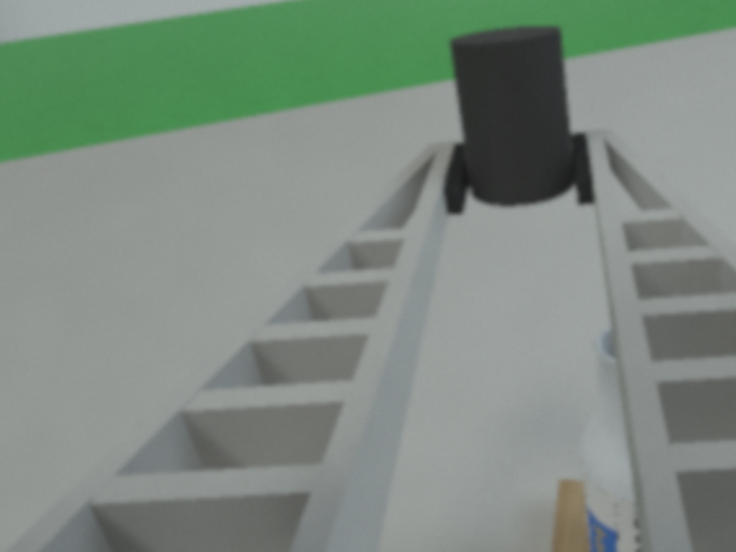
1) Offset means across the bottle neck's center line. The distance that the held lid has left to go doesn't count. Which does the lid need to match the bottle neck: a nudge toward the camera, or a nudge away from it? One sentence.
It needs a nudge away from the camera.
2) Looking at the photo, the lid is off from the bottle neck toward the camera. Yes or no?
Yes
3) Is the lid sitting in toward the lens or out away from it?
in
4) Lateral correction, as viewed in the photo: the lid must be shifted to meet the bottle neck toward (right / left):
Right
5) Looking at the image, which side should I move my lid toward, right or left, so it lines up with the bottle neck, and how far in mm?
Right, 15.4 mm
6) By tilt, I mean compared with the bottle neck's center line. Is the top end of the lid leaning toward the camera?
No
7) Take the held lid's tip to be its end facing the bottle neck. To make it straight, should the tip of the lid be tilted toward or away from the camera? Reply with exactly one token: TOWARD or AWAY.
AWAY
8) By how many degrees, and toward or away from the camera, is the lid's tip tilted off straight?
8 degrees, toward the camera.
